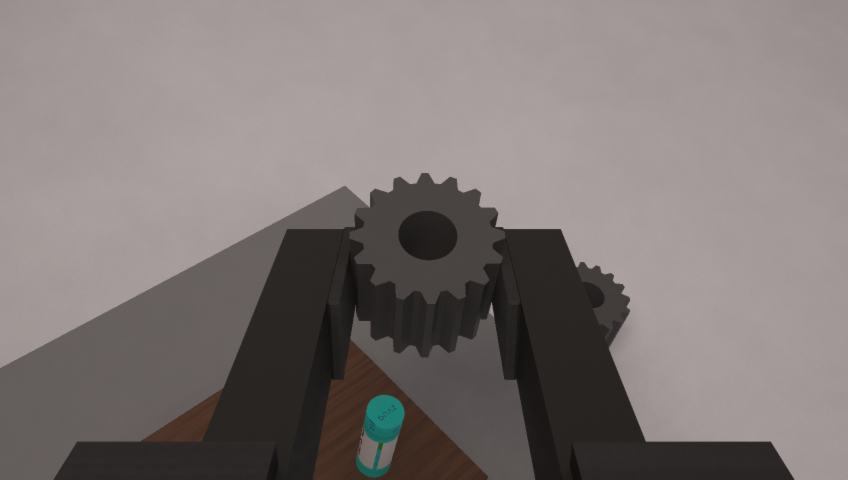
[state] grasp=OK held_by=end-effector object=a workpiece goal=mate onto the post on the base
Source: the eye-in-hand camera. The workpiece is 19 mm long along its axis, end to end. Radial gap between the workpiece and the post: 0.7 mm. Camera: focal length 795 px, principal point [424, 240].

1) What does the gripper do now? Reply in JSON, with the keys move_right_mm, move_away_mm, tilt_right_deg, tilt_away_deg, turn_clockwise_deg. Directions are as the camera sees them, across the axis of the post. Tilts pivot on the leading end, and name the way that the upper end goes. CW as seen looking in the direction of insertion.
{"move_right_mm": -1.2, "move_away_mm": -3.1, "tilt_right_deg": 4, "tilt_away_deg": 10, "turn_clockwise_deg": 0}
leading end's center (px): [421, 293]
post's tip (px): [385, 411]
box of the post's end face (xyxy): [366, 395, 404, 428]
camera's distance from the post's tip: 16.7 cm
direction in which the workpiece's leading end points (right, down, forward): [-0.05, 0.54, 0.84]
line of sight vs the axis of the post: 30.7°
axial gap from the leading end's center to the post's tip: 36 mm
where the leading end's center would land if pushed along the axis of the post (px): [394, 400]
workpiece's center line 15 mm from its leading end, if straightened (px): [436, 236]
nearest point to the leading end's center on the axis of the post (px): [411, 305]
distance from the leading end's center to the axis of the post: 3 mm
